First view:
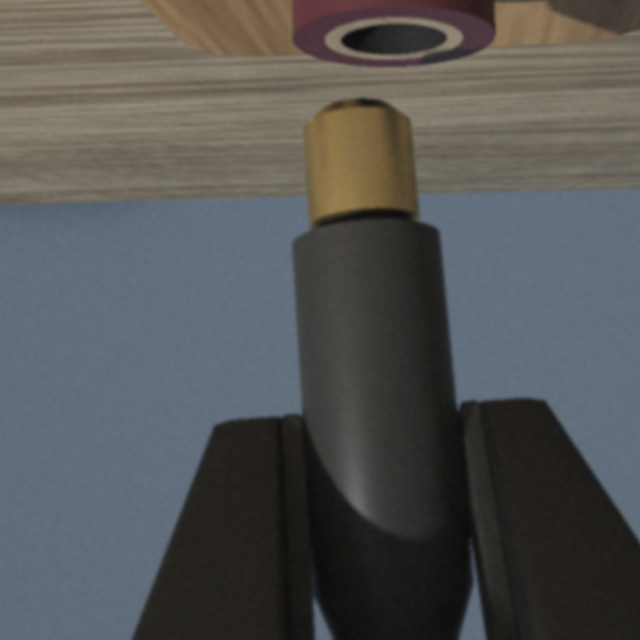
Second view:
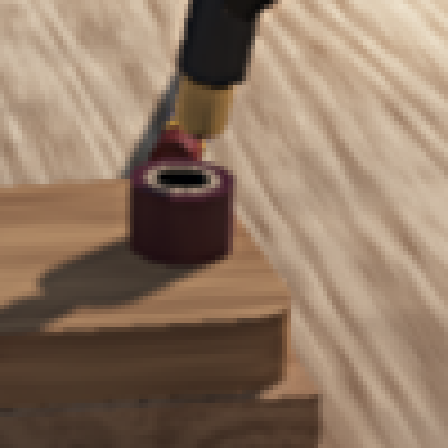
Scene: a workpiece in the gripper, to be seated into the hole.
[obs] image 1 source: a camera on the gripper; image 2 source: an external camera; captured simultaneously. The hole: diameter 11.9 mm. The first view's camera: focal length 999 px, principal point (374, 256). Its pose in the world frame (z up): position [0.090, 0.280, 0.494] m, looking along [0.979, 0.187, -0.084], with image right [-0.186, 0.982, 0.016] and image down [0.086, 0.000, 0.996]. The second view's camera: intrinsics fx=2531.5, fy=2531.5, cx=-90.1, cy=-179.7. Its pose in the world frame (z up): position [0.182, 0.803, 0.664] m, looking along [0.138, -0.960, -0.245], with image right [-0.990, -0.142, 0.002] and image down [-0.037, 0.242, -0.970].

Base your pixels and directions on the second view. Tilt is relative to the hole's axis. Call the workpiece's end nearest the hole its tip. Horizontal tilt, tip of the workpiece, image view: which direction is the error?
Left
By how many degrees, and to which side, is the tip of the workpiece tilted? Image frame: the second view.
9° to the left
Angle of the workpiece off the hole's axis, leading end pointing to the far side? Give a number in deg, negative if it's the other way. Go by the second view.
2
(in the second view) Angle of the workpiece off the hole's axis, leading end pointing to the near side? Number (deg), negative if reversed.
-2
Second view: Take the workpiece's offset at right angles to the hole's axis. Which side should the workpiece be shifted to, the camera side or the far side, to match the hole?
The camera side, 4.8 mm.
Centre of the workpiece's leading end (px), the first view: (356, 113)
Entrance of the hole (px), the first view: (393, 39)
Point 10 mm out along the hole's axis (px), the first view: (395, 128)
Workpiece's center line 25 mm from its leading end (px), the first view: (374, 346)
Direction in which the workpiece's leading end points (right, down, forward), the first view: [-0.08, -0.97, 0.24]
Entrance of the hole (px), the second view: (182, 178)
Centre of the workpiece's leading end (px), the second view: (198, 130)
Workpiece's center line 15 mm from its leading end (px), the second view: (212, 65)
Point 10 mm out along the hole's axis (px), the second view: (183, 134)
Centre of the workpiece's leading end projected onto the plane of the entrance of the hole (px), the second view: (197, 170)
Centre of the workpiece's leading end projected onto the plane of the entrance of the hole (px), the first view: (354, 29)
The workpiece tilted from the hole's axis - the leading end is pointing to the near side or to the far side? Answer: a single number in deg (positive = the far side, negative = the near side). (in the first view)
9
